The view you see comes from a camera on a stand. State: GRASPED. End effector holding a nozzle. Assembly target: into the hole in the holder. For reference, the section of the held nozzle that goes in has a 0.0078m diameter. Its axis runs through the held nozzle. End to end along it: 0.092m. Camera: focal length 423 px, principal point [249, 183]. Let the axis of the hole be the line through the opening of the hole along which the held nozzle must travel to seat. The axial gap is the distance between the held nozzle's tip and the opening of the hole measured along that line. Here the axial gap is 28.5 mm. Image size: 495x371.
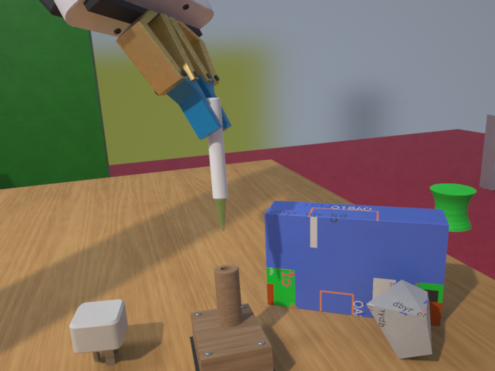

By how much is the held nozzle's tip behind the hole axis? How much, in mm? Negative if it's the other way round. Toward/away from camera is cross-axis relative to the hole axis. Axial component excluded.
-3
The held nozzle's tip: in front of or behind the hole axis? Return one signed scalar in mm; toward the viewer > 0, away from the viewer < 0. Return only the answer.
3
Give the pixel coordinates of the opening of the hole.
[226, 268]
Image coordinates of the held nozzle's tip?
[223, 231]
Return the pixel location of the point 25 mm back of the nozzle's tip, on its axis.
[220, 196]
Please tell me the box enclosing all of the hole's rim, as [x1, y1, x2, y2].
[220, 266, 232, 270]
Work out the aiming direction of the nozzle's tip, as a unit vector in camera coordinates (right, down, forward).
[0.07, 0.98, 0.16]
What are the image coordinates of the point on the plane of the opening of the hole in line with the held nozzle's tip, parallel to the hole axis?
[226, 269]
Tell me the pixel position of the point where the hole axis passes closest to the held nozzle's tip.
[223, 230]
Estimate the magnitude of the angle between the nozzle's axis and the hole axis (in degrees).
0
